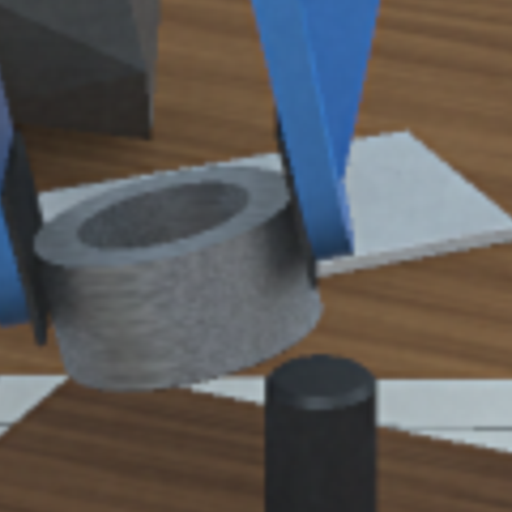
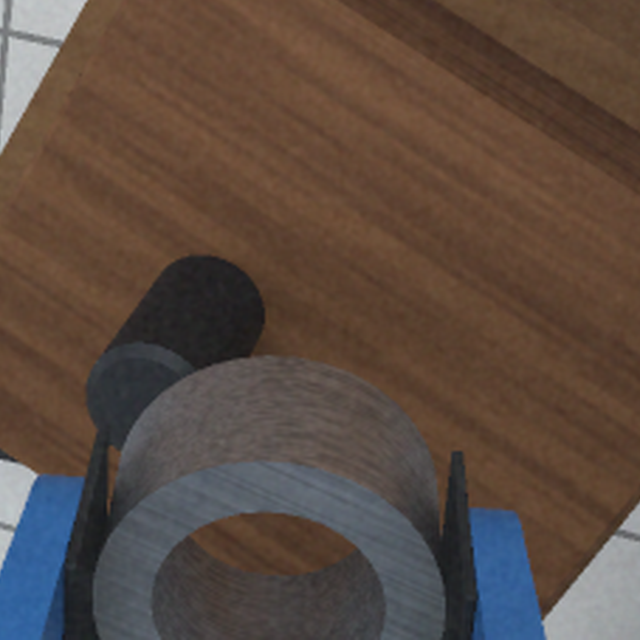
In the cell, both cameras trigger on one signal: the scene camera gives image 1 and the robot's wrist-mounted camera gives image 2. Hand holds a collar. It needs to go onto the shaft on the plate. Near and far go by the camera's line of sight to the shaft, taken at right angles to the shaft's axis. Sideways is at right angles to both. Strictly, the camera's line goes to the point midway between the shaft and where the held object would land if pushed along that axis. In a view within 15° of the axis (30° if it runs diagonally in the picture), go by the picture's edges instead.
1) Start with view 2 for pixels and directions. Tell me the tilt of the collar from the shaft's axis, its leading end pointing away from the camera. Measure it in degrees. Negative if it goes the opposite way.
0
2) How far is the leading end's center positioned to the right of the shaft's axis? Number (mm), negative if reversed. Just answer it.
14.2
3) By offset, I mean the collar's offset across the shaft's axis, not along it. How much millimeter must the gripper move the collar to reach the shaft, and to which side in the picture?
14.2 mm to the left
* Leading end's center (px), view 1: (193, 338)
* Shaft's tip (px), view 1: (320, 375)
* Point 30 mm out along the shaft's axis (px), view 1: (318, 123)
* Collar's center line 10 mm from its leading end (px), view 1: (173, 254)
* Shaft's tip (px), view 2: (144, 409)
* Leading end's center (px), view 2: (276, 490)
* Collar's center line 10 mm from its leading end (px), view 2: (271, 568)
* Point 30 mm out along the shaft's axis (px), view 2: (17, 611)
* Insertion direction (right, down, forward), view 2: [0.24, -0.25, 0.94]
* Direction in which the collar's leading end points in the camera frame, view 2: [0.04, -0.35, 0.94]
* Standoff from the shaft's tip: 3.2 mm
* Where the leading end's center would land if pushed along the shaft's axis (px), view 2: (285, 470)
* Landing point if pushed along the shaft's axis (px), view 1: (194, 364)
